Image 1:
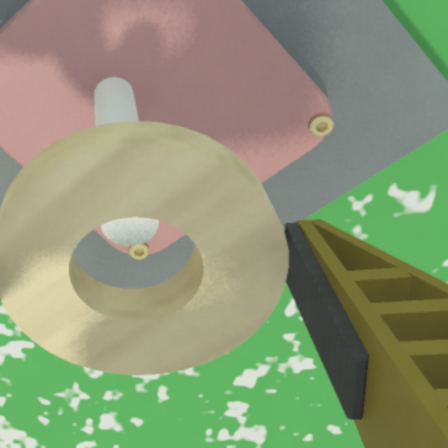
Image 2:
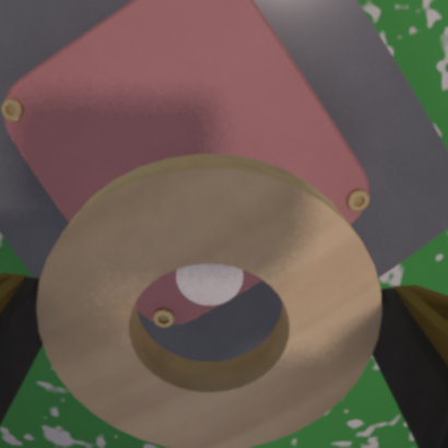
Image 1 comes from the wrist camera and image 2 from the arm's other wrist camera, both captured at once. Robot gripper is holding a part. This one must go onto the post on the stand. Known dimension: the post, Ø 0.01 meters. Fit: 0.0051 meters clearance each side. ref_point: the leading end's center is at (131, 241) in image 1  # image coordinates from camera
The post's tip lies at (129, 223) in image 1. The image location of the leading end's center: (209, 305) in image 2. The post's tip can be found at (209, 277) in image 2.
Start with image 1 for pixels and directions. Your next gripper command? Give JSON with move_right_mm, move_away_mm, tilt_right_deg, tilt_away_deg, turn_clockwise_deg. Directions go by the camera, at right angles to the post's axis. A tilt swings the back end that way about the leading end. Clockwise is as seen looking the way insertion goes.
{"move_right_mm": 0.0, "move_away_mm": 1.2, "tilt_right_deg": 0, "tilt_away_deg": 0, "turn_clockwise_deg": 0}
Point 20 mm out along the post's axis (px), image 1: (139, 307)
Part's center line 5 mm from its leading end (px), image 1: (134, 261)
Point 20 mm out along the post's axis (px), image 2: (209, 351)
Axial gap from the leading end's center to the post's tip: 6 mm
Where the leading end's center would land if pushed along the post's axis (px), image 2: (209, 284)
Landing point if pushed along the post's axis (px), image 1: (128, 217)
